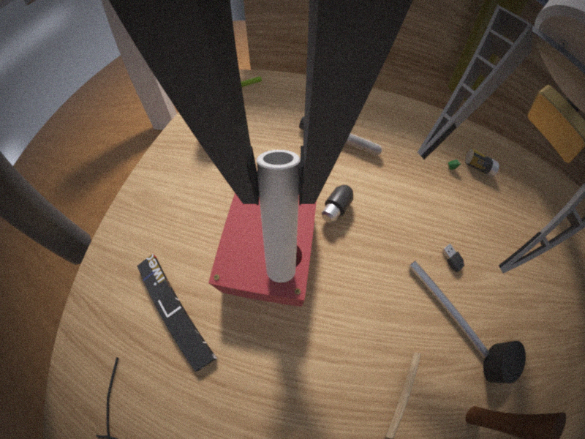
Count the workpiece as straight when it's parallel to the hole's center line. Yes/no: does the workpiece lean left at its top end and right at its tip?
no

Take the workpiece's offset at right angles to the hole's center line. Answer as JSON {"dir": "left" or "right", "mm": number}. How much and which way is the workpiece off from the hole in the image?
{"dir": "left", "mm": 5.3}

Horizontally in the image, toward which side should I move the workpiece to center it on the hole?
The right.

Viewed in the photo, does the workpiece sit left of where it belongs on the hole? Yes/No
Yes

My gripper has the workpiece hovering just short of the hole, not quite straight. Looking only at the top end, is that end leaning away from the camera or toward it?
Away from the camera.

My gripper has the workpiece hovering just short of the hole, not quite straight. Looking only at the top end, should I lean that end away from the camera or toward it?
Toward the camera.

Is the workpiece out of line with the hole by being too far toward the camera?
Yes
